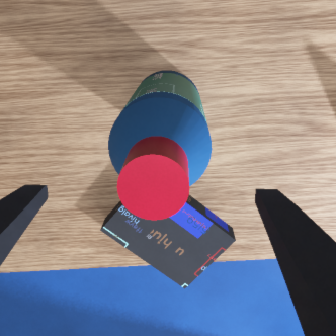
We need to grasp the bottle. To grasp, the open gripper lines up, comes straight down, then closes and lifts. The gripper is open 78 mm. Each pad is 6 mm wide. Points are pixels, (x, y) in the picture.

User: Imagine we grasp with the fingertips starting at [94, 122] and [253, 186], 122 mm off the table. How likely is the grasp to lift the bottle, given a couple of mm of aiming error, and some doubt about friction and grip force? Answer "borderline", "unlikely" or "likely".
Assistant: borderline
